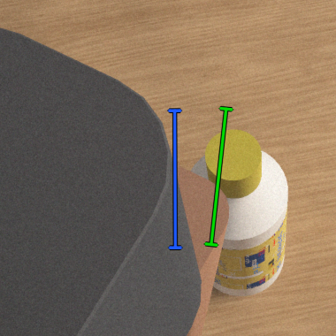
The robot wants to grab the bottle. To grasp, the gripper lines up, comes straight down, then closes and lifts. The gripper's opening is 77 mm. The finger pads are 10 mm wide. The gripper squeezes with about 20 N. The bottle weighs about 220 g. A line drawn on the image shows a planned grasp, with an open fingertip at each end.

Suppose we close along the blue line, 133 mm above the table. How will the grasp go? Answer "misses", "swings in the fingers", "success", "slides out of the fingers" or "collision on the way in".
misses
